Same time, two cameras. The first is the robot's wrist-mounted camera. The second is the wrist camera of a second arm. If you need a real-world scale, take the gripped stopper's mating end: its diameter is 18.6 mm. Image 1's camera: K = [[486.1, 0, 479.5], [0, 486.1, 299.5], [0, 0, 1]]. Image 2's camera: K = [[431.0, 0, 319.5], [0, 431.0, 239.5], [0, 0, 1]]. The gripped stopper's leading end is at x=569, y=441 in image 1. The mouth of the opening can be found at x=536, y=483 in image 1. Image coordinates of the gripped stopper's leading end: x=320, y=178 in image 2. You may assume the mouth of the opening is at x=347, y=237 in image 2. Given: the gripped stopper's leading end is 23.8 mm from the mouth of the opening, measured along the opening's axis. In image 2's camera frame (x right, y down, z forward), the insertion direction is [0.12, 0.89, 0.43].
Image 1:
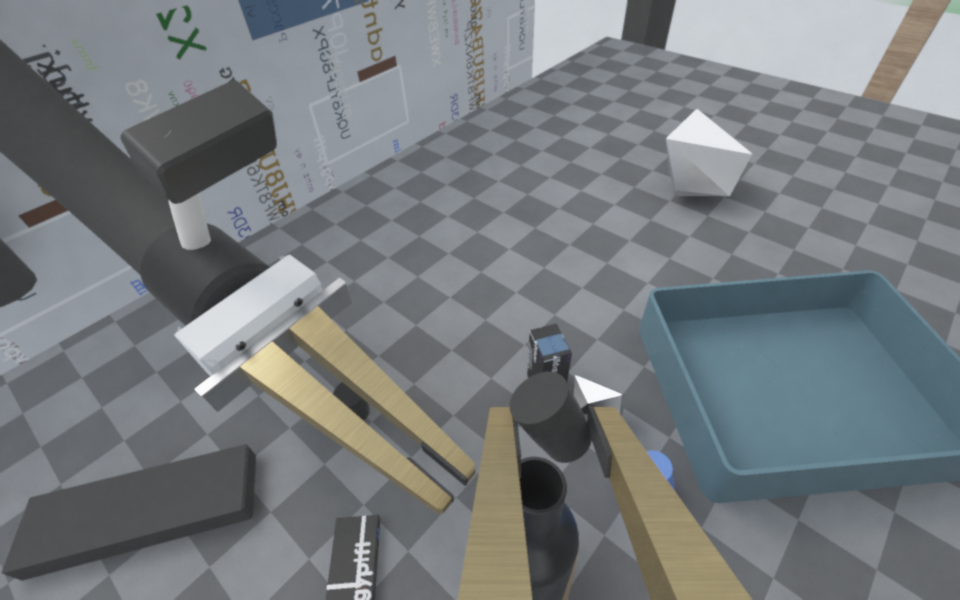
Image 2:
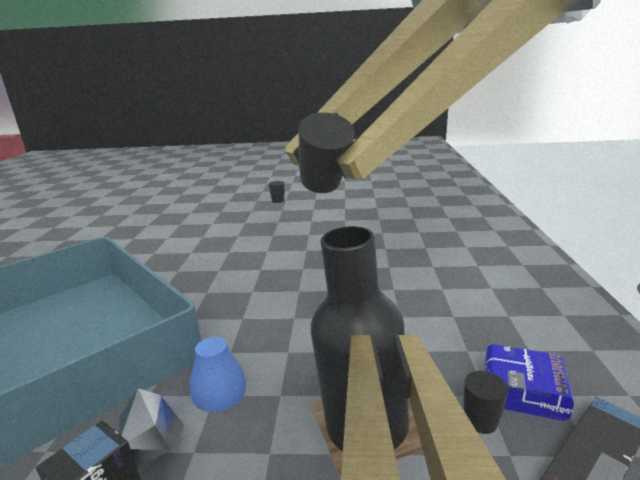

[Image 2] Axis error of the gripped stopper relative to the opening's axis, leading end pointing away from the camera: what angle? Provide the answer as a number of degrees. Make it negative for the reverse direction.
28
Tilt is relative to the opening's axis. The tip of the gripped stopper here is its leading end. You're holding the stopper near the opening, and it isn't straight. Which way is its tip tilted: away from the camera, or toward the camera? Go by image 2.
away
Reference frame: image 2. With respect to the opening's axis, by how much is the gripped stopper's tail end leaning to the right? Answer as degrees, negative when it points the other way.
11
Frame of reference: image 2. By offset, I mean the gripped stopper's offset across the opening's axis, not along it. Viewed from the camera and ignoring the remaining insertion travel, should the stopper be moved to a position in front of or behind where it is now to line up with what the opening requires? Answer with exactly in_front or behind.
in_front
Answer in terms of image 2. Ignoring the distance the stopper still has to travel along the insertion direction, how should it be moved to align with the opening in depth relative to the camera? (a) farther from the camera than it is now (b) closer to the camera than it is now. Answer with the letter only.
b
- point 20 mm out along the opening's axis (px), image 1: x=540, y=454
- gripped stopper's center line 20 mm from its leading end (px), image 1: x=543, y=404
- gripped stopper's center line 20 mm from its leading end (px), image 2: x=325, y=138
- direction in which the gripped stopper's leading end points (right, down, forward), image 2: [-0.10, 0.60, 0.79]
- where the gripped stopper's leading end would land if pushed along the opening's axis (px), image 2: x=327, y=233
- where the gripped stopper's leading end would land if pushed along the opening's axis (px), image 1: x=561, y=476
